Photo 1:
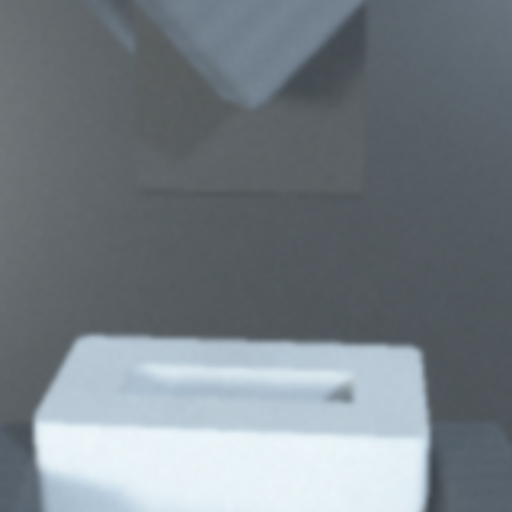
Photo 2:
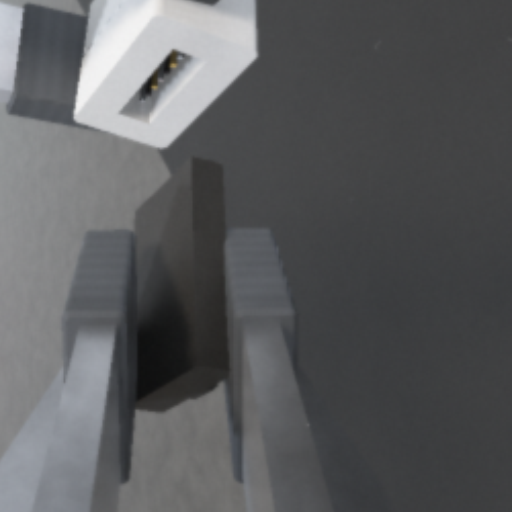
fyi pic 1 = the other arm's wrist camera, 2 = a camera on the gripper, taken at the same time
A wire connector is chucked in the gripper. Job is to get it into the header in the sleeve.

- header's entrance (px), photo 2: x=160, y=88
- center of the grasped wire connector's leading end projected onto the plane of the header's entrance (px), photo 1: x=252, y=363
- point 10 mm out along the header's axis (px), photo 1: x=237, y=260

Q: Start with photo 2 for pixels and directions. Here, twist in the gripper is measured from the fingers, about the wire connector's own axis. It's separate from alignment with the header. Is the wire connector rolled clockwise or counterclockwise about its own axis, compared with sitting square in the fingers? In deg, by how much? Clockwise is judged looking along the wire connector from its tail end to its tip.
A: 27° clockwise
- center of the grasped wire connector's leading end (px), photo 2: x=176, y=187
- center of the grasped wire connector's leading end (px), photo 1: x=251, y=189
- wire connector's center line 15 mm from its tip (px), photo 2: x=177, y=298

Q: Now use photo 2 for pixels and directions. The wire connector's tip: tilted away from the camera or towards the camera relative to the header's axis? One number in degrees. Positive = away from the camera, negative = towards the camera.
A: -1
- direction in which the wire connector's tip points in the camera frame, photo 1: [0.00, 0.98, 0.20]
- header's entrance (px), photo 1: x=238, y=383

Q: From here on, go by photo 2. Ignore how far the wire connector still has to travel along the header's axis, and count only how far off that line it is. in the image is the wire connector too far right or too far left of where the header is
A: too far right
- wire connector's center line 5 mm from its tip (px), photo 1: x=251, y=125

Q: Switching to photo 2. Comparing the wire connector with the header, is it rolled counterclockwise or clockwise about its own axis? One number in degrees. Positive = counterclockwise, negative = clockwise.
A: 1

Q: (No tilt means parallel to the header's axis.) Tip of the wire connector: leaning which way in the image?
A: Left

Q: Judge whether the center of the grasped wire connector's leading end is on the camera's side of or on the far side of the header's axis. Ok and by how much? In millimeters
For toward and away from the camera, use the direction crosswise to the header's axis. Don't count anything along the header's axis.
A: 2.3 mm to the far side

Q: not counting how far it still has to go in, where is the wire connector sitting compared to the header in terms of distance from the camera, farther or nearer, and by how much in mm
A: farther, 2.3 mm
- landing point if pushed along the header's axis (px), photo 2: x=180, y=99
